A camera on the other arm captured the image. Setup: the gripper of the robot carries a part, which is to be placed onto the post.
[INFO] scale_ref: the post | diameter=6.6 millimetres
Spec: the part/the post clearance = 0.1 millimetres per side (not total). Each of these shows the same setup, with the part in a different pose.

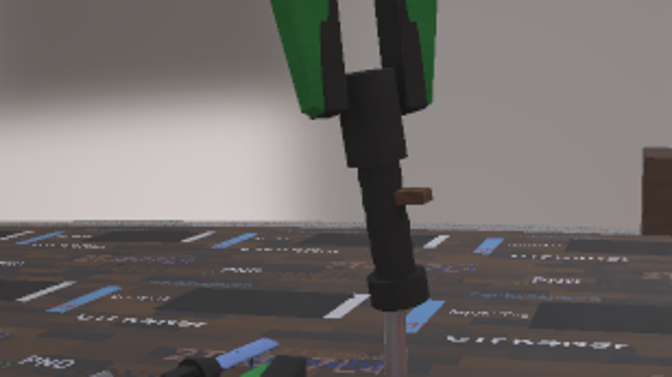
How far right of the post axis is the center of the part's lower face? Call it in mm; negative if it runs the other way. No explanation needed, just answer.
2.0
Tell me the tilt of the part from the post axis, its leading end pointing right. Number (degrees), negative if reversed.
8

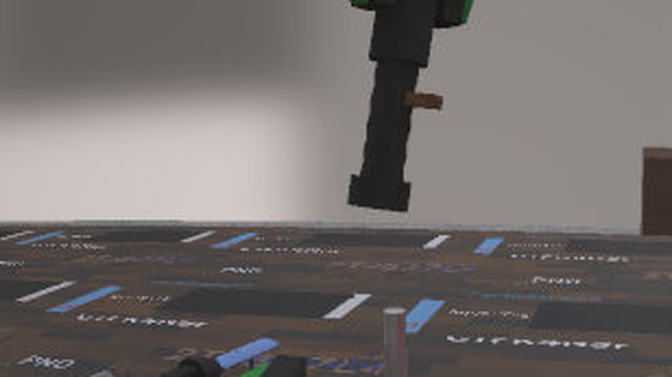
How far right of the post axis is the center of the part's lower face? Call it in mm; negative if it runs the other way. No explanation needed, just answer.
-4.2
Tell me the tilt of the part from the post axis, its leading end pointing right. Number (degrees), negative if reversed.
-9

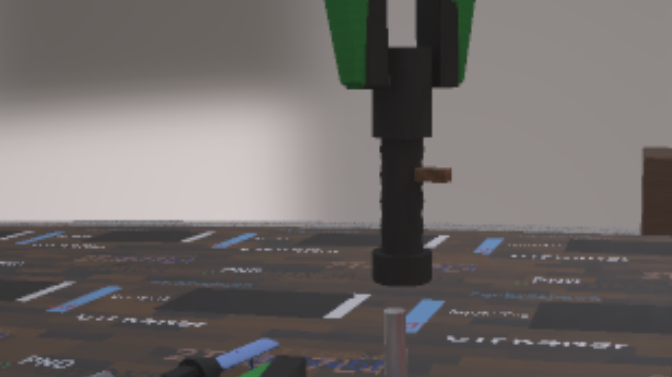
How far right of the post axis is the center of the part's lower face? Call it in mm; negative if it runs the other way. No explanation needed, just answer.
2.6
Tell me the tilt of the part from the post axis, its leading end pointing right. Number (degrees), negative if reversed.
-1
